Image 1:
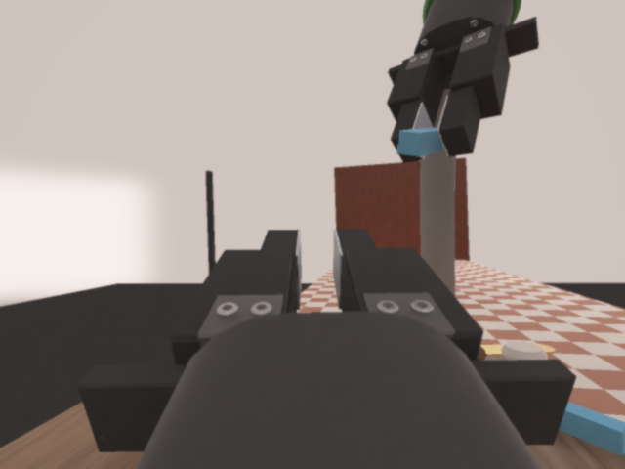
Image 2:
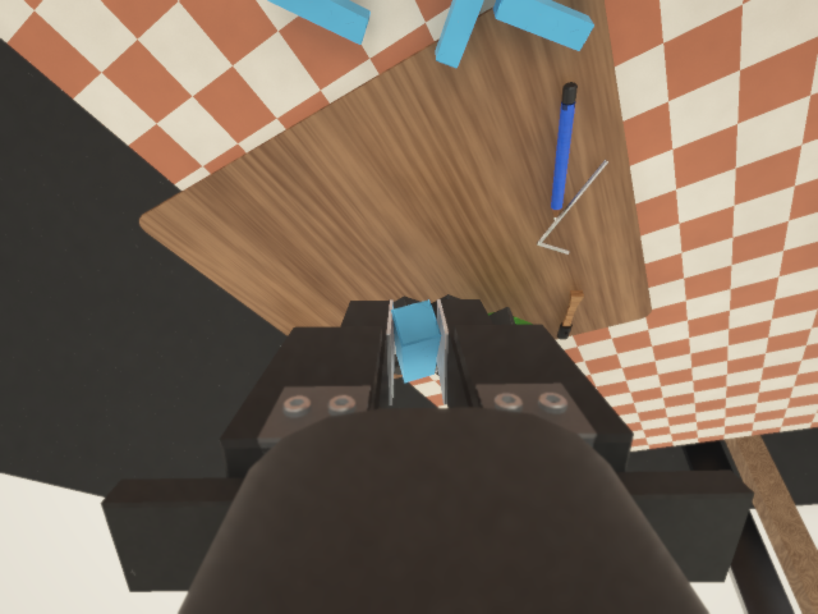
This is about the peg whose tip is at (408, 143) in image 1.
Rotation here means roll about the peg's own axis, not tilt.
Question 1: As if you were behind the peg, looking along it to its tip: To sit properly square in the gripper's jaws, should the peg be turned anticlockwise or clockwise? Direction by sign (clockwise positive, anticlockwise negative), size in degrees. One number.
15
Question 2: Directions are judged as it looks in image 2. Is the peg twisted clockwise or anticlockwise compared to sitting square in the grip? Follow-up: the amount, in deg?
anticlockwise, 15 degrees
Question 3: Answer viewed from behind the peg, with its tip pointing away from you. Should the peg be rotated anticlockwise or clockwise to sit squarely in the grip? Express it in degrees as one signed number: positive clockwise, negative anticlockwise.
15
